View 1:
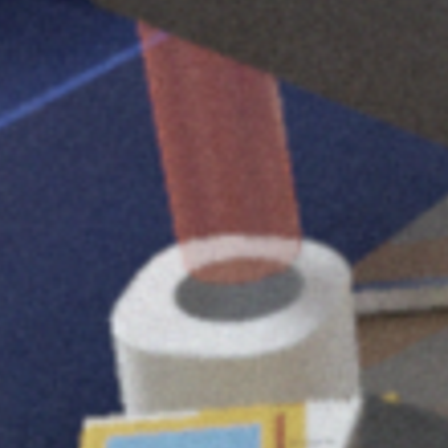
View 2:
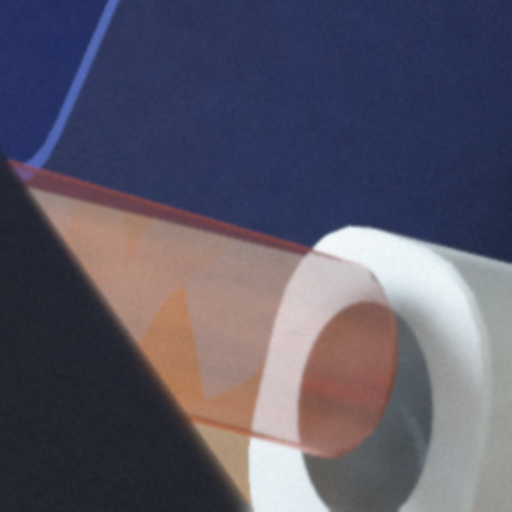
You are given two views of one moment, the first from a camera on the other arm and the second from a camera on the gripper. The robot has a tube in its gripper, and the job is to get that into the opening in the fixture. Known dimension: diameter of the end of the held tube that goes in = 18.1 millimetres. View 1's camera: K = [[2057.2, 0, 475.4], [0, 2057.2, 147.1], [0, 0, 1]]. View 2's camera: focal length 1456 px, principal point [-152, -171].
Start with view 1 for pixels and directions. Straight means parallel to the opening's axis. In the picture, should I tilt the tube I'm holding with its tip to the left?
Yes

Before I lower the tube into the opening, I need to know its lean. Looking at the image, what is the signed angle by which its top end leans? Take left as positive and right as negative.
2.8°

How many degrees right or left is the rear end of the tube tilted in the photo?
2.8° left.

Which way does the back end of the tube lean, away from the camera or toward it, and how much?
Away from the camera, 3.0 degrees.

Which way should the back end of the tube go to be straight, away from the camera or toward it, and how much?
Toward the camera, 3.0 degrees.

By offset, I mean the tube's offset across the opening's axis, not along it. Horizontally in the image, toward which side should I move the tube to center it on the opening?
The left.

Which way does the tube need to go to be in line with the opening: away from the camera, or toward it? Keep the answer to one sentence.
It needs to go toward the camera.

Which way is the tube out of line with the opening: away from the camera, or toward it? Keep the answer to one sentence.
It is out of line away from the camera.
